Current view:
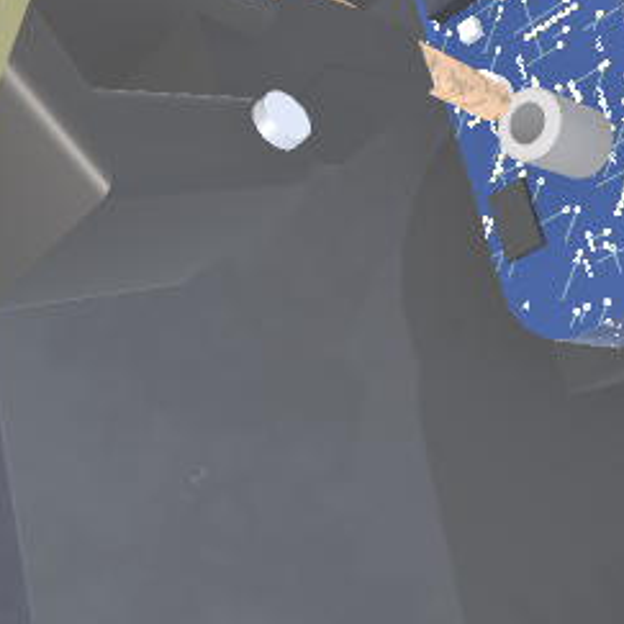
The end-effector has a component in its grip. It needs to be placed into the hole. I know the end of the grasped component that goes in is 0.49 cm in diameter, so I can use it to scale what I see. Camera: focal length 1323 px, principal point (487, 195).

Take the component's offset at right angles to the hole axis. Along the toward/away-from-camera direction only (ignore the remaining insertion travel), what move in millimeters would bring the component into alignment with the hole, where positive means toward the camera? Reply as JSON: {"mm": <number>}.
{"mm": -2}

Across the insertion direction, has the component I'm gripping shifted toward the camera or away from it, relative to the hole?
It has shifted toward the camera.

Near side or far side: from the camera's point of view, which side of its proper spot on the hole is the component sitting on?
Near side

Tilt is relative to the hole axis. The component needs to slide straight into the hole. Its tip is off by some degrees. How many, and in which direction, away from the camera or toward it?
8 degrees, away from the camera.

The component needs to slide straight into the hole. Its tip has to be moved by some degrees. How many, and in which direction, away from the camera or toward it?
8 degrees, toward the camera.

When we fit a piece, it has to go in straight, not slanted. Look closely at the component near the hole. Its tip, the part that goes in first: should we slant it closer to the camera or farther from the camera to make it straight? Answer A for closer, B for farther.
A

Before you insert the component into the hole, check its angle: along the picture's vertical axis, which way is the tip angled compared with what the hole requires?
Down

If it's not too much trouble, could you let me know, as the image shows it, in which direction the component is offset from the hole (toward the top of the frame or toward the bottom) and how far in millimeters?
Toward the top of the frame, 1 mm

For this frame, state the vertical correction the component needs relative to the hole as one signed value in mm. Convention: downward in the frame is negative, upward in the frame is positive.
-1 mm
